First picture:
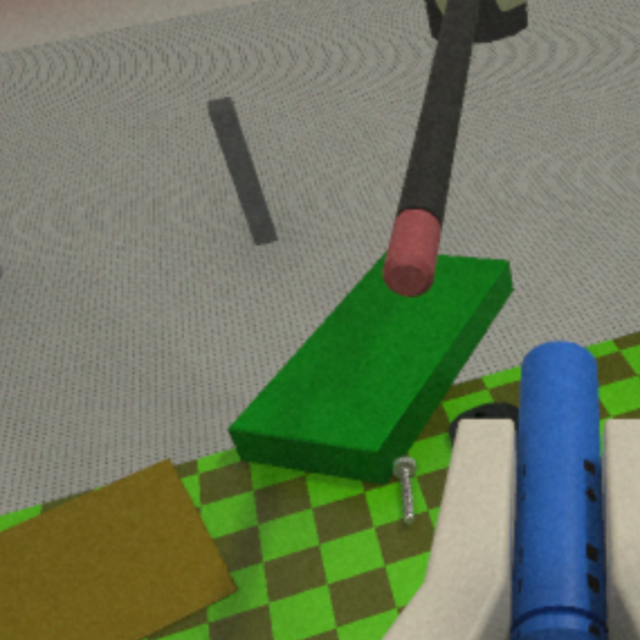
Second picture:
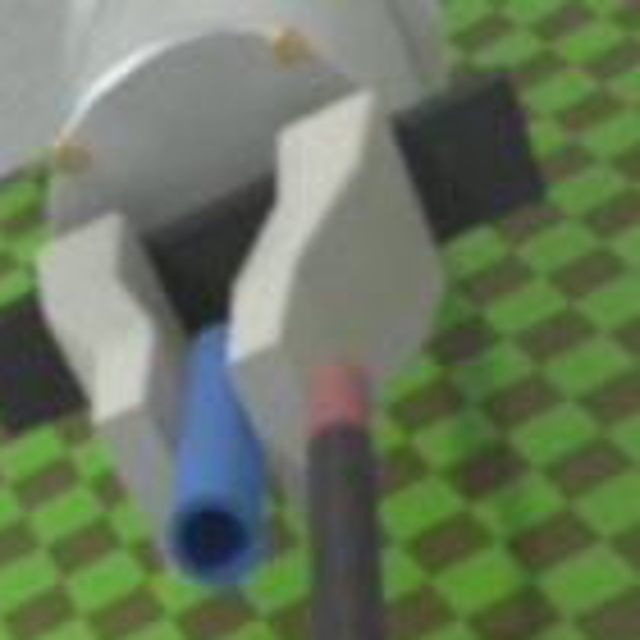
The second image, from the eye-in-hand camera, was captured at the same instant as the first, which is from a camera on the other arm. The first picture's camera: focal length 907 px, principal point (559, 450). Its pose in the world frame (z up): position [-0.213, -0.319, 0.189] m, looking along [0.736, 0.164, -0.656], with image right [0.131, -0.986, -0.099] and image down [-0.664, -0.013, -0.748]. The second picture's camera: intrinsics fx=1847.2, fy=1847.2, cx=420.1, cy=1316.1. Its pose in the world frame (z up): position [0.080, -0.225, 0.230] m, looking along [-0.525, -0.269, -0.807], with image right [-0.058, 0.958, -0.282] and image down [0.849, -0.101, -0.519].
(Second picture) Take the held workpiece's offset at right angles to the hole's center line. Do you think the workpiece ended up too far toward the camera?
Yes

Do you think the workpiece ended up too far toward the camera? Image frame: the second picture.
Yes

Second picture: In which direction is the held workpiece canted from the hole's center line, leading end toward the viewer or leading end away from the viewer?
Toward

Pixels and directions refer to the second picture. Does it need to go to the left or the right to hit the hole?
left

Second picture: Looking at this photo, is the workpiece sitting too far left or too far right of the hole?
It's sitting too far right.
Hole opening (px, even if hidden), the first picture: (559, 369)
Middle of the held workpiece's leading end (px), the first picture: (407, 280)
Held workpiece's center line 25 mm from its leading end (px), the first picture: (425, 190)
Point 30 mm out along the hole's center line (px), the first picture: (559, 247)
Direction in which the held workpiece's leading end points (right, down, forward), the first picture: [0.00, 0.71, -0.71]
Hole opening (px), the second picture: (214, 541)
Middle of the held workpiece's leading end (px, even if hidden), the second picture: (338, 389)
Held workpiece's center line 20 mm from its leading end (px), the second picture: (342, 487)
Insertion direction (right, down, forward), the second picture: [-0.03, -0.77, 0.64]
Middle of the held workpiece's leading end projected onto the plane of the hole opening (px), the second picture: (338, 367)
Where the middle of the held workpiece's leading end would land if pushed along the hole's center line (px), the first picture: (402, 304)
